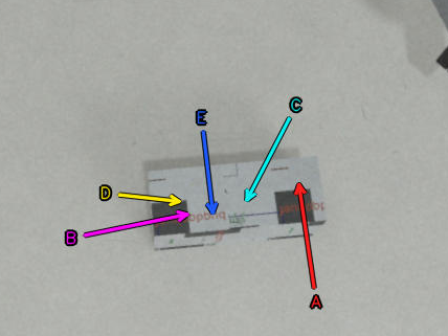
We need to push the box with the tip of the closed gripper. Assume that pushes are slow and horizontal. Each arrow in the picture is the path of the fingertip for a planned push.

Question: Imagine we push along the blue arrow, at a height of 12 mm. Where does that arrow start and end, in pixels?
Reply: From (203, 132) to (212, 212)

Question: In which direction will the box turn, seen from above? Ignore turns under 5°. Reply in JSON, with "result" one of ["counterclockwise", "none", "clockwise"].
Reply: {"result": "counterclockwise"}
